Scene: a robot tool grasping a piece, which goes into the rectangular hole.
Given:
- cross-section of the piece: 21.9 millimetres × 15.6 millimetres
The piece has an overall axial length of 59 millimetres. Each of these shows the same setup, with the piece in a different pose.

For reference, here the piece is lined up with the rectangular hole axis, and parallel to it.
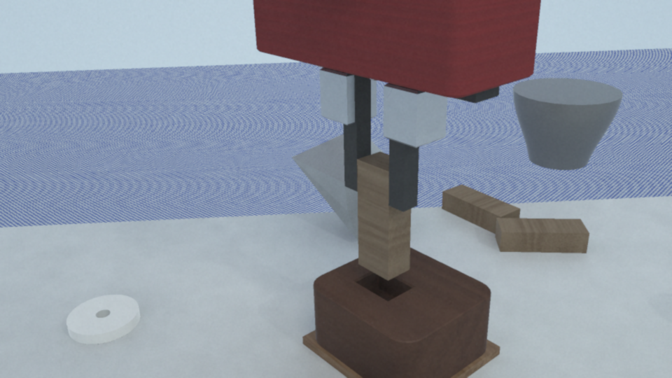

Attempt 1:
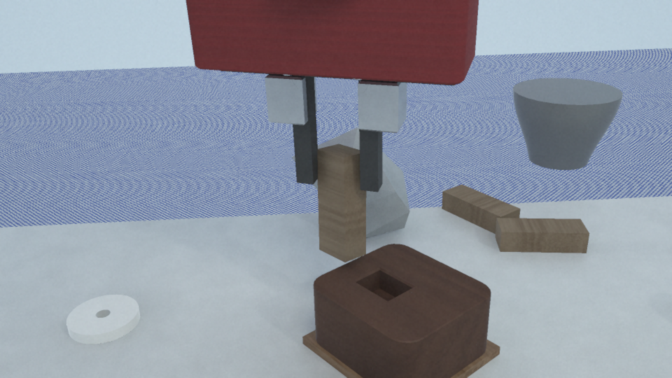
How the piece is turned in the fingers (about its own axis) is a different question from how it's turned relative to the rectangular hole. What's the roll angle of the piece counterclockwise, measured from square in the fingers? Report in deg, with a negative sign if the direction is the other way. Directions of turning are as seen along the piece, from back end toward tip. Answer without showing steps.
-32
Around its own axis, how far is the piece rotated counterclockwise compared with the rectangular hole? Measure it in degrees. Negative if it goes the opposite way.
0
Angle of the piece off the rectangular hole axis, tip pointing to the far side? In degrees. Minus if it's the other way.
-4
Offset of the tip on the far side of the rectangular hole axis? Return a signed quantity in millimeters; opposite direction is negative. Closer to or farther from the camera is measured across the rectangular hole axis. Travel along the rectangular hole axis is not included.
23

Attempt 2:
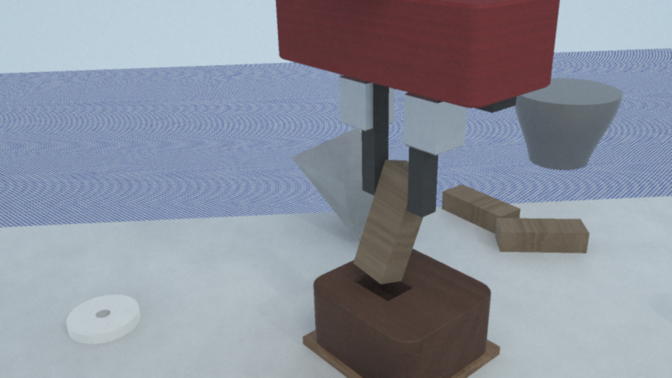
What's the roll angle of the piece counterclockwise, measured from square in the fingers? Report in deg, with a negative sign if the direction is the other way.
1
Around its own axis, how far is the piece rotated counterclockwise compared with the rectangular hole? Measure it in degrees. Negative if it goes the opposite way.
-2
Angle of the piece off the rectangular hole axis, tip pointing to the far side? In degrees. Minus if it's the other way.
-7
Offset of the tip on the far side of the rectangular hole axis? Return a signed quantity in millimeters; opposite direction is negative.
2

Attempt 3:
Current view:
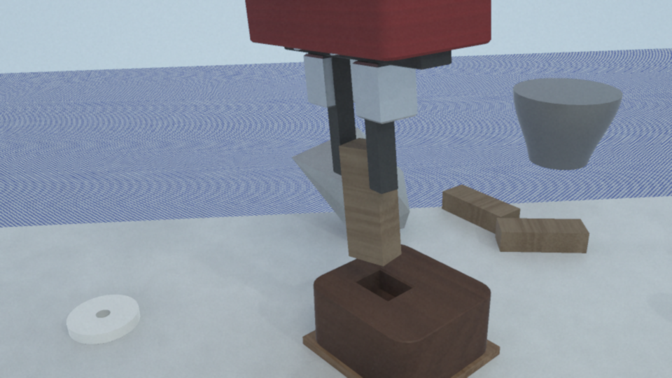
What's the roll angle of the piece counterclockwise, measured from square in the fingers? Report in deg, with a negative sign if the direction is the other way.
20
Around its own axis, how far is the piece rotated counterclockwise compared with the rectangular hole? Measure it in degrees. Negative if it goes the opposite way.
9
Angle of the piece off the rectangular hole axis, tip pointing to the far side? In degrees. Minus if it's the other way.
-4
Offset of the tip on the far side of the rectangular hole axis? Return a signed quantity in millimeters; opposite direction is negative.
-3

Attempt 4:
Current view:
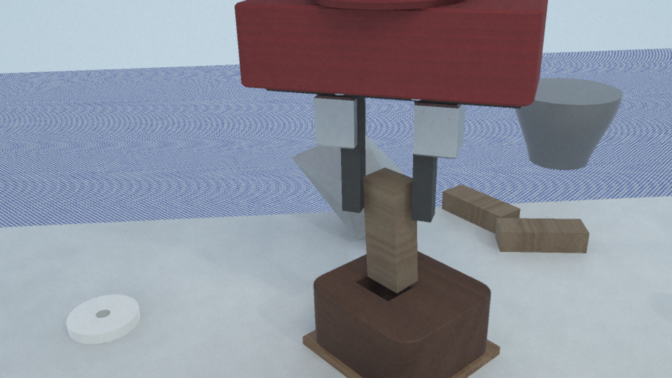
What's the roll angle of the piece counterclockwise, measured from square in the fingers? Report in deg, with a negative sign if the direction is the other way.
-30
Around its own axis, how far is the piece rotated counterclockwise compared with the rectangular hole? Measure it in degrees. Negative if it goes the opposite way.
0
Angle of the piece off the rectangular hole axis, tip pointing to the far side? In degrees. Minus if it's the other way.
2
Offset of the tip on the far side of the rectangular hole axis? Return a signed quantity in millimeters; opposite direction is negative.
4

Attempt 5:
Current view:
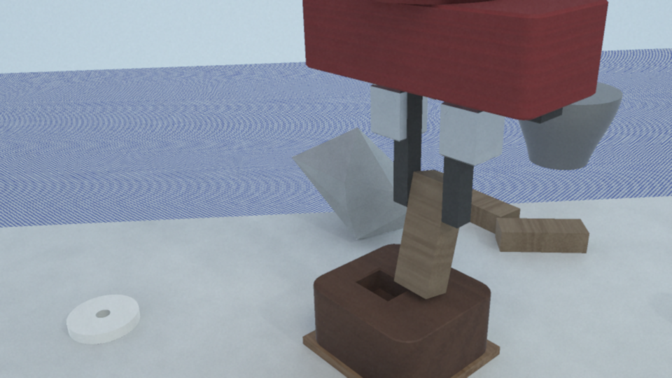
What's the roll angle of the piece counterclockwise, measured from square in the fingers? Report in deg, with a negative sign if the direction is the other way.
0
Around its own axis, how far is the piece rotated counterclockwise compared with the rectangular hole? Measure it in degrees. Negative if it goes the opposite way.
0
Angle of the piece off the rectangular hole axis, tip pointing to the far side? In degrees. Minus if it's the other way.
-8
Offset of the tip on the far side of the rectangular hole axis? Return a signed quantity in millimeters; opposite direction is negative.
-7

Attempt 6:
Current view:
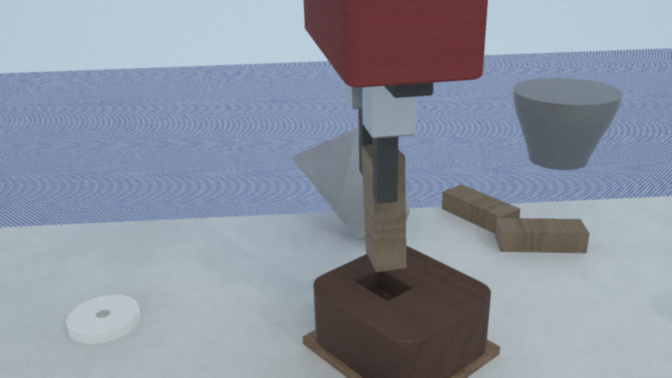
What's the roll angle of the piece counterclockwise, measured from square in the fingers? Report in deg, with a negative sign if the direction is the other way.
2
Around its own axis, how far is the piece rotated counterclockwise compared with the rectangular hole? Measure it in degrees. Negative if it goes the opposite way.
-29
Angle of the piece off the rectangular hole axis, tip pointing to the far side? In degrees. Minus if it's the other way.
-1
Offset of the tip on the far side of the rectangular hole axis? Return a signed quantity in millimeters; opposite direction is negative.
-2

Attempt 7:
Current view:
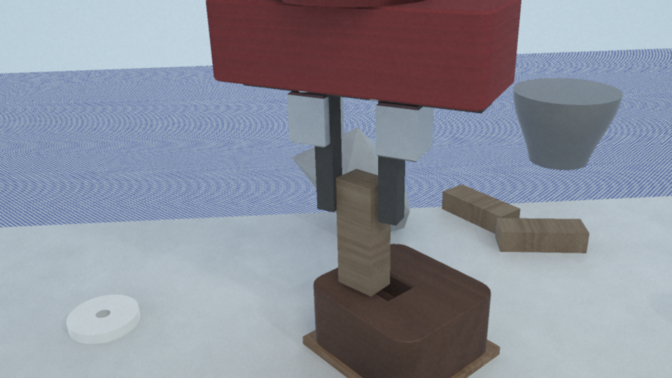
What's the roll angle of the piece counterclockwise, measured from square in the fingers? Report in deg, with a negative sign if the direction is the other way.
-14
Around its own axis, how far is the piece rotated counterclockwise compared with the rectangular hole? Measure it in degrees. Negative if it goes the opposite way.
8
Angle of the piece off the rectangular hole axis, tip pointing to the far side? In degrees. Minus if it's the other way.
0
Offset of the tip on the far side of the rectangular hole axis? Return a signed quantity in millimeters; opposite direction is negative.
-3
